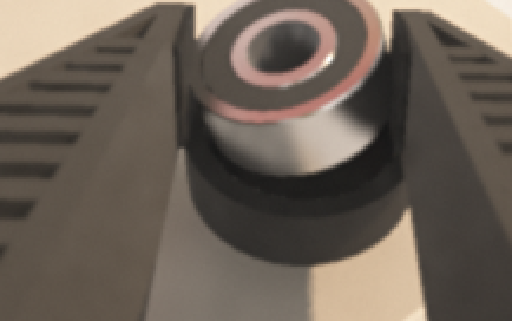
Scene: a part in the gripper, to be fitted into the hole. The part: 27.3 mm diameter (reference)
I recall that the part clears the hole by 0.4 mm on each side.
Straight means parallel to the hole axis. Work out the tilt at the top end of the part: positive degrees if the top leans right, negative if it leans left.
-15°

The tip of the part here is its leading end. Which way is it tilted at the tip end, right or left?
right
